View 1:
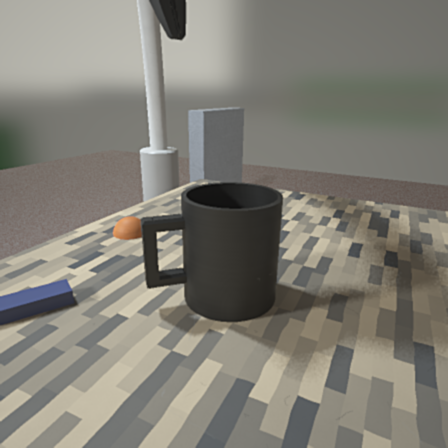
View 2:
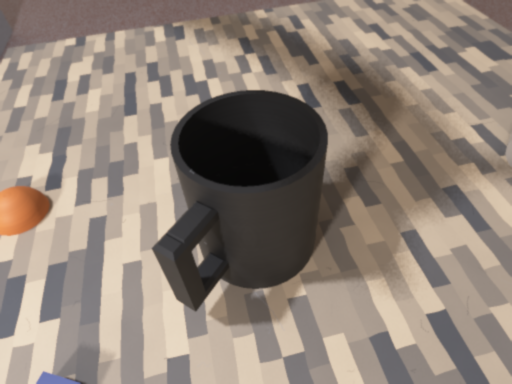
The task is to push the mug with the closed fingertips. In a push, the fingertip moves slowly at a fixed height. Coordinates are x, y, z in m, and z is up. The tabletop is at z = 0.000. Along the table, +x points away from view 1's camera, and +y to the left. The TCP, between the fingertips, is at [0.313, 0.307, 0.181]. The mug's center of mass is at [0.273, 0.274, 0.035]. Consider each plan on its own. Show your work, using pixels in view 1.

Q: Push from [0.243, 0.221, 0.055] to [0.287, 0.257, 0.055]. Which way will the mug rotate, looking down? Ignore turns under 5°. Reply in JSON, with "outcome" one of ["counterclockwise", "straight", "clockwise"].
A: Center of mass: [222, 254]
Path: [305, 248] to [244, 223]
Looking along the push, its line passes 0.022 m right of the center of mass.
Pushing on the right turns it counterclockwise.
Answer: {"outcome": "counterclockwise"}

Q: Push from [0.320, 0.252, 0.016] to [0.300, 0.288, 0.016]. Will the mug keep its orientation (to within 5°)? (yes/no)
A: Center of mass: [222, 254]
Path: [247, 250] to [204, 260]
Looking along the push, its line passes 0.031 m right of the center of mass.
Pushing on the right turns it counterclockwise.
Answer: no
